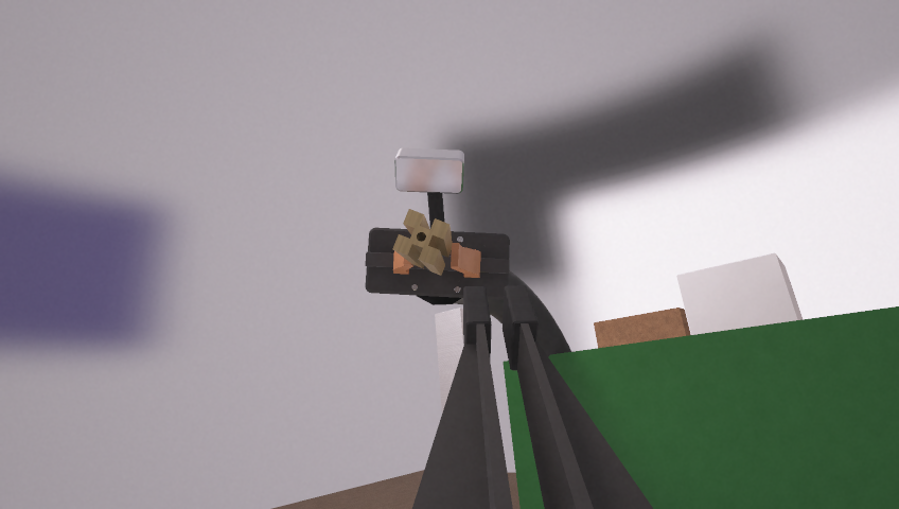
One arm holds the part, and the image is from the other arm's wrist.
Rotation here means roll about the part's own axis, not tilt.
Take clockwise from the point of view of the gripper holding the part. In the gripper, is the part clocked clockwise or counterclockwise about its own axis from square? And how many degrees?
counterclockwise, 18°

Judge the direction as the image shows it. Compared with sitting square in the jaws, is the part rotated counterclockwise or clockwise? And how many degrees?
clockwise, 18°
